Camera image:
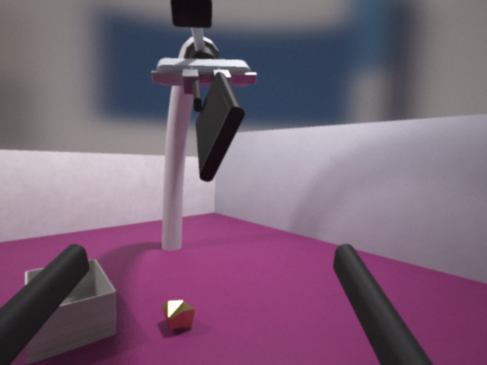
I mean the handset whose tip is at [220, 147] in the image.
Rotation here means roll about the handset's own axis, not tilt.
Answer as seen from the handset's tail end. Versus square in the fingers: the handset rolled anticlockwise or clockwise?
anticlockwise
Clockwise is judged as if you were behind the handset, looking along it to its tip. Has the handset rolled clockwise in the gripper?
no
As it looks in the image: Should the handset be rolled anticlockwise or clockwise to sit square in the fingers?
anticlockwise
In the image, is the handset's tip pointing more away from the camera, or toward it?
toward
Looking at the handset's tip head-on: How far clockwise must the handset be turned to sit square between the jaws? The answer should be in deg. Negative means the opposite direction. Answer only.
-24
